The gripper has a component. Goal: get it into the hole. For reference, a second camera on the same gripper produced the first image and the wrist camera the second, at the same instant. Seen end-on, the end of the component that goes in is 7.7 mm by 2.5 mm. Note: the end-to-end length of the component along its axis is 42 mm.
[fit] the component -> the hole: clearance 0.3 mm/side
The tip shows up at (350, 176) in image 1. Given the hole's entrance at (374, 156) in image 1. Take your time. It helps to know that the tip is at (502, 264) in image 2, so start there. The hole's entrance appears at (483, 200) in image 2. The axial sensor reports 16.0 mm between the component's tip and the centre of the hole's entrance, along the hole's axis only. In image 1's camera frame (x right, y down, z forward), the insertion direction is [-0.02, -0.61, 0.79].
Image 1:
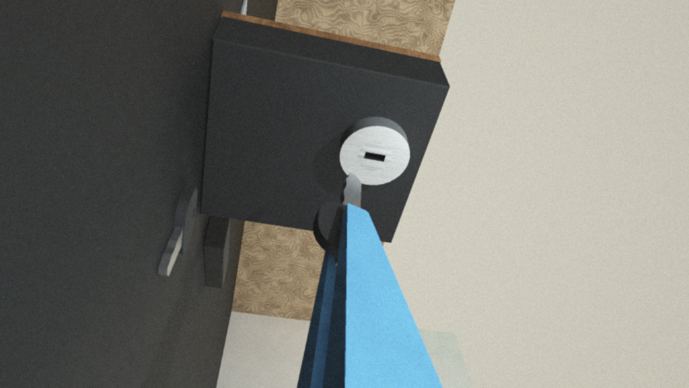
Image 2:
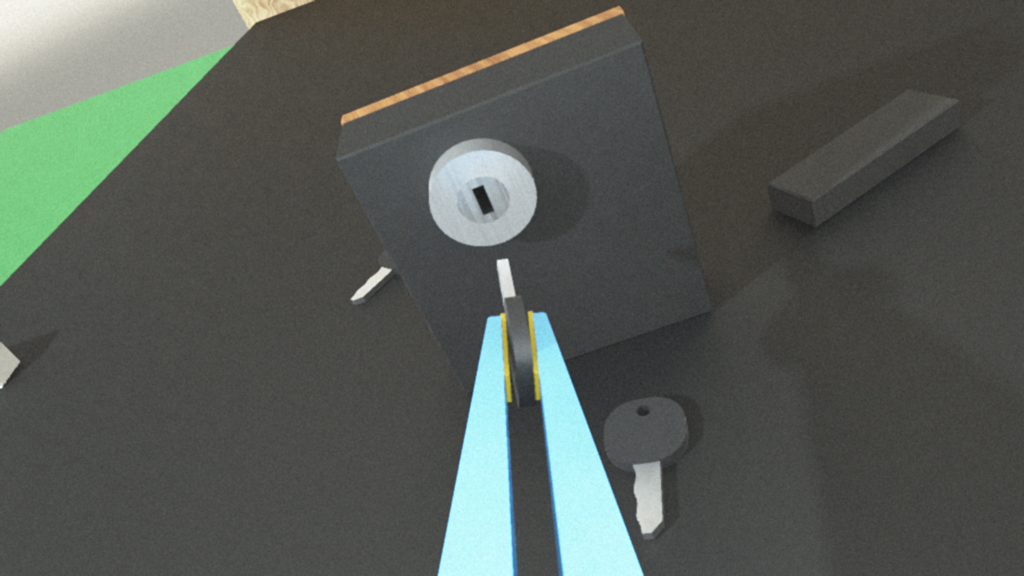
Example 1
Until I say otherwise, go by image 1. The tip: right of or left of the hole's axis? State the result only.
Left

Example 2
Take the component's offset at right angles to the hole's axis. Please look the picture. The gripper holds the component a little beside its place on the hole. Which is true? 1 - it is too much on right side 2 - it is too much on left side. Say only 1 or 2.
2

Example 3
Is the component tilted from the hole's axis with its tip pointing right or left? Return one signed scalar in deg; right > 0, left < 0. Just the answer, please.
4

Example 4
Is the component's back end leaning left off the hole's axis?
Yes

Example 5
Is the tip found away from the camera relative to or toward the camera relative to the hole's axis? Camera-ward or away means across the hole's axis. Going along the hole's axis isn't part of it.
Toward

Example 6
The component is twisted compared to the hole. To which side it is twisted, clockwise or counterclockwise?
Clockwise

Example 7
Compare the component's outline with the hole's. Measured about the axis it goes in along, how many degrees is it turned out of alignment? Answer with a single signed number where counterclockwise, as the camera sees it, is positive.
-16 degrees
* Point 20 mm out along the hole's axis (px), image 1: (378, 187)
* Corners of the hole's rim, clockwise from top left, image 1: (365, 151), (386, 155), (383, 161), (363, 158)
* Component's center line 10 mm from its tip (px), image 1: (349, 192)
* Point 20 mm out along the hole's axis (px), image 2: (488, 240)
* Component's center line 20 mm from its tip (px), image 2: (512, 317)
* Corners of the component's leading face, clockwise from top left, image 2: (496, 261), (507, 260), (507, 267), (497, 269)
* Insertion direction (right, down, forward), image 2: [-0.09, -0.57, 0.82]
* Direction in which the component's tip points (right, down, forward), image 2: [-0.13, -0.62, 0.78]
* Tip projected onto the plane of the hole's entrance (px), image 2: (497, 231)
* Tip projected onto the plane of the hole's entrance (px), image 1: (349, 152)

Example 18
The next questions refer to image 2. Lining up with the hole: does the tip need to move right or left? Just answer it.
Left

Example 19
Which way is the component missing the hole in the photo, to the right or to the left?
It's missing it to the right.

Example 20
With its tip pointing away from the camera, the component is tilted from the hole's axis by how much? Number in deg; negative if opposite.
-4

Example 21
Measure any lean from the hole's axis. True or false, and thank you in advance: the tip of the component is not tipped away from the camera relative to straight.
True
